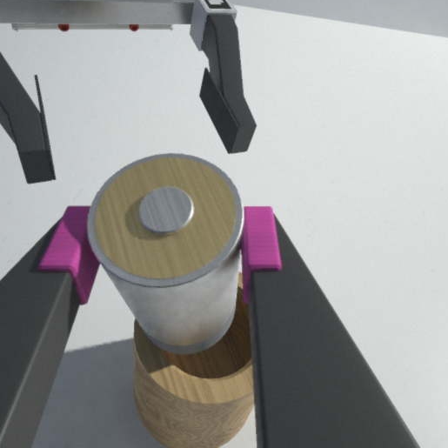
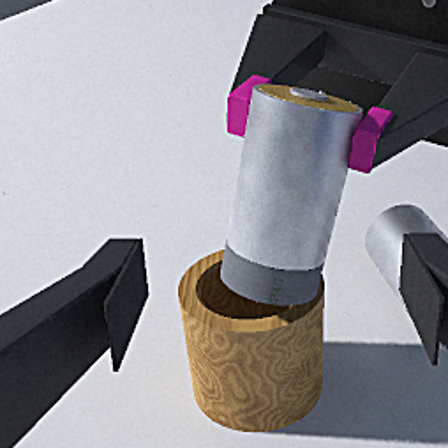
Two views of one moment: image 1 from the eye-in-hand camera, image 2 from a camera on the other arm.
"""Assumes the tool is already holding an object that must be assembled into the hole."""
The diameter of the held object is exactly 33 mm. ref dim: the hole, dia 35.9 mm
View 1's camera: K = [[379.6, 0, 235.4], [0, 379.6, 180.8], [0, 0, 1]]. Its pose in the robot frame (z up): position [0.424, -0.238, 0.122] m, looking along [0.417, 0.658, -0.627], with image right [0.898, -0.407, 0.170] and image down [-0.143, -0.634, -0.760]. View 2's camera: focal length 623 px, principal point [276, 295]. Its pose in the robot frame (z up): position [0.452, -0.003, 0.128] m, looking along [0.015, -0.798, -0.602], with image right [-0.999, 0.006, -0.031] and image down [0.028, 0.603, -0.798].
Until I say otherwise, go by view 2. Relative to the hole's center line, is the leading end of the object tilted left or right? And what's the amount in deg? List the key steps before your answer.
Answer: Leading end at [268, 282]
50 mm back along its center line: [300, 134]
If it were straight, that would be at [261, 141]
The difference has a component of 40.5 px right
At about 3.39 px/mm, that's 40.5 / 3.39 = 11.9 mm
Its tail end leans asin(11.9 / 50) = 14° that way, so its leading end points left
So: left, 14°
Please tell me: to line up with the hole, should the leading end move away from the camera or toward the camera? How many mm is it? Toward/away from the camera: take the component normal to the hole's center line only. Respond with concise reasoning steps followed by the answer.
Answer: View 2: leading end at [268, 282], hole at [251, 284]
View 1: leading end at [187, 303], hole at [209, 323]
Let g be the gap along the axis, d the offset away from view 2's camera, and s the offset to the right in view 2
s ≈ 6.0 mm
In view 2 it looks 0.3 mm out along the axis: 0.81 g + 0.59 d - 0.01 s = 0.3
In view 1 it looks 4.6 mm out along the axis: 0.51 g - 0.69 d - 0.52 s = 4.6
Solving: g = 5.6 mm, d = -7.1 mm
So: away, 7.1 mm
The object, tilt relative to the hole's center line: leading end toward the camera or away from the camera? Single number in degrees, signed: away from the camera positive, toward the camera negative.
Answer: -10
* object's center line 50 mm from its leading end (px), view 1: [172, 235]
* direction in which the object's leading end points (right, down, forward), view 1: [-0.03, 0.58, 0.81]
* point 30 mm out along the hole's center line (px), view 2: [246, 208]
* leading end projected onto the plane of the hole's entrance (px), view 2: [269, 295]
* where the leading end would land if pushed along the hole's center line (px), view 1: [186, 311]
